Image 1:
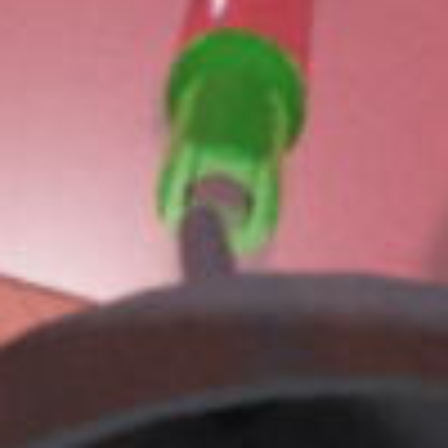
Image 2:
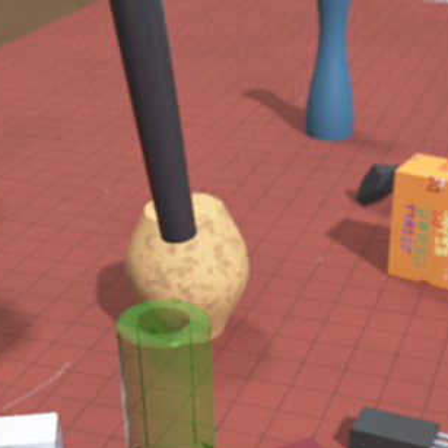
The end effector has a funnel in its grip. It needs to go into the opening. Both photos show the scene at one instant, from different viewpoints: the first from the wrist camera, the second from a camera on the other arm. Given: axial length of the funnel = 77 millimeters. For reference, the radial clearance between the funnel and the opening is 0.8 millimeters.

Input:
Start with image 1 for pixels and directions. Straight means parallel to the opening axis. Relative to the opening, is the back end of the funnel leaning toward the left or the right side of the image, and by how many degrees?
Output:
Toward the right side, 9 degrees
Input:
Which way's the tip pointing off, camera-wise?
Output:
Away from the camera.
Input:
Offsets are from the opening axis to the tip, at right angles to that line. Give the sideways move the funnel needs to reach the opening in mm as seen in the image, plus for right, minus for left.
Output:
+1 mm
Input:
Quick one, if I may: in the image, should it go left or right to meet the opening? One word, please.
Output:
right
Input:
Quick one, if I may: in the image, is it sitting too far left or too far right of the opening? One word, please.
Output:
left
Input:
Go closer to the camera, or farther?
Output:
Farther.
